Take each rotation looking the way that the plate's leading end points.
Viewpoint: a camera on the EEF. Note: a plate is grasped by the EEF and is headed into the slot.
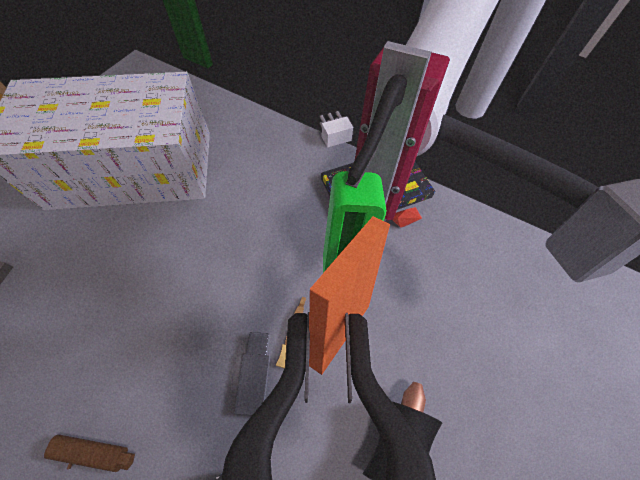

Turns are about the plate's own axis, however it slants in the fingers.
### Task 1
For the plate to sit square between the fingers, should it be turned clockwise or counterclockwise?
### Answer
counterclockwise

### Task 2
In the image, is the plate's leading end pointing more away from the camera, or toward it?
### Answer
away

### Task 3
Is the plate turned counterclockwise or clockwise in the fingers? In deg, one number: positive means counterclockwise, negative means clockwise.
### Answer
-1.6
